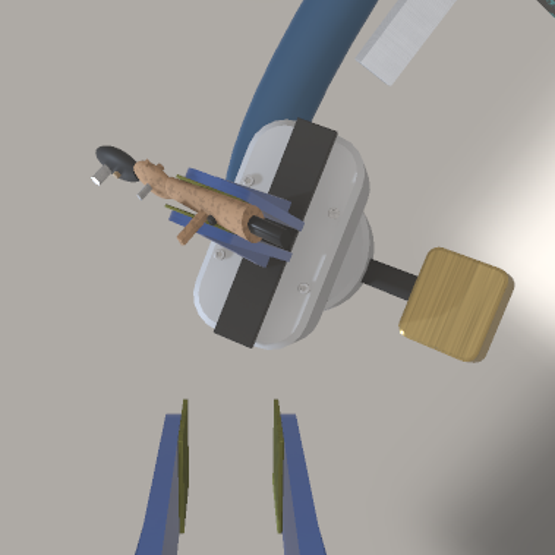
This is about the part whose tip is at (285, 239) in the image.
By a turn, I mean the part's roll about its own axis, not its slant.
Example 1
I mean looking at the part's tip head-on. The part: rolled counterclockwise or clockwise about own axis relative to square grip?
clockwise
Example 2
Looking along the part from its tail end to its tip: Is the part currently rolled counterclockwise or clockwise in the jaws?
counterclockwise
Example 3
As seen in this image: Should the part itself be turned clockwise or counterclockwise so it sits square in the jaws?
counterclockwise
